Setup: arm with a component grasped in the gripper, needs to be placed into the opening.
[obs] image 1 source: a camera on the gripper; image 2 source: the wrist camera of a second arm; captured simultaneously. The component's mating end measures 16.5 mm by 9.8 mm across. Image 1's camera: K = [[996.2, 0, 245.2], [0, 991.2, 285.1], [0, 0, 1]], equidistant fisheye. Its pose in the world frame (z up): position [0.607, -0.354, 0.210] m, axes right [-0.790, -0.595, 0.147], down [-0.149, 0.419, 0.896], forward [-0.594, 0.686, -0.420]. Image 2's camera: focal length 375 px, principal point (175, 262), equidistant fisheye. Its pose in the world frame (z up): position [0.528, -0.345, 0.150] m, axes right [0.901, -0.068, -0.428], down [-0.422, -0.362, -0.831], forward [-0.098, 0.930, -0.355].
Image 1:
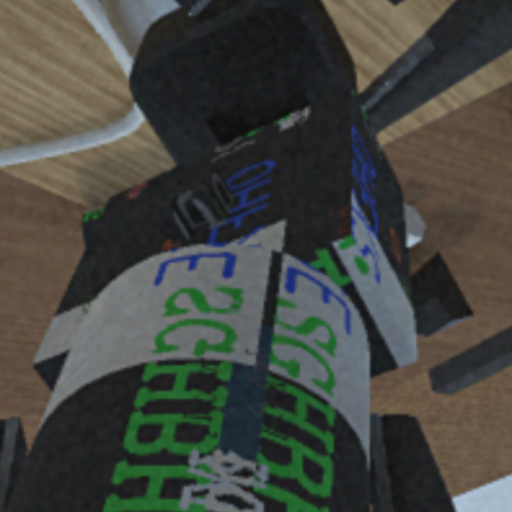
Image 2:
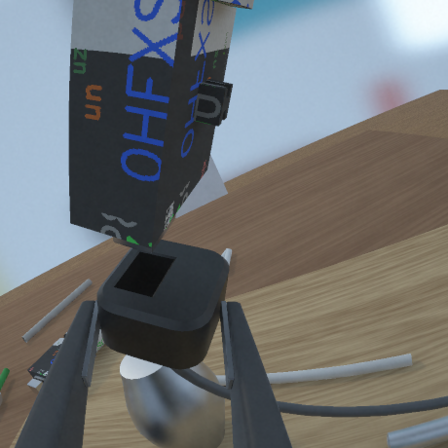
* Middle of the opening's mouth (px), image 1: (263, 125)
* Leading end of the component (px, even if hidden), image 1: (259, 160)
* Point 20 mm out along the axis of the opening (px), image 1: (257, 186)
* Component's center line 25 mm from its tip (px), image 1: (244, 235)
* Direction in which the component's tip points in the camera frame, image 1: [0.09, -0.52, 0.85]
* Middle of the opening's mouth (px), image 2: (145, 271)
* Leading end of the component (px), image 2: (145, 231)
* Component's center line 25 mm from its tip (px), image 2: (155, 136)
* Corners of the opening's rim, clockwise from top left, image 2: (139, 250), (174, 258), (151, 295), (113, 285)
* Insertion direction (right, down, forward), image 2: [-0.03, 0.81, 0.59]
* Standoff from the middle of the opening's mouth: 12.5 mm
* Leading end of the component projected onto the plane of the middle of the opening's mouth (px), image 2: (146, 271)
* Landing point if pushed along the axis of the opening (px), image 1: (263, 124)

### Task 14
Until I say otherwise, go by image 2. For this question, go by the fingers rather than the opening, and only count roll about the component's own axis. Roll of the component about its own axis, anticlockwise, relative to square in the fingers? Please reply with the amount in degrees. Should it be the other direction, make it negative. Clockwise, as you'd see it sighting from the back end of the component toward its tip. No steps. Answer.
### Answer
+27.5

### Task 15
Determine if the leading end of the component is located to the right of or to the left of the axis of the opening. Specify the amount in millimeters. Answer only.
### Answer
Right, 0.2 mm

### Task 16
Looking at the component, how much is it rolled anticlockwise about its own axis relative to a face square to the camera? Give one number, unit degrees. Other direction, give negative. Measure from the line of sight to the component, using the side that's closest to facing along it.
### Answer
-19.7

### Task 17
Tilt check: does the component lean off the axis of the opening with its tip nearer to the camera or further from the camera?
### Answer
Further

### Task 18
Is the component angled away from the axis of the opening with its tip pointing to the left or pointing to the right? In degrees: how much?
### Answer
Left, 5.1°

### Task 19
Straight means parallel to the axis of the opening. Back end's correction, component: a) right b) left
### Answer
b

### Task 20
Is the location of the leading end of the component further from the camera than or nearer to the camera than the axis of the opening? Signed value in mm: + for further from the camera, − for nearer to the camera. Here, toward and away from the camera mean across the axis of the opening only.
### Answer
-0.1
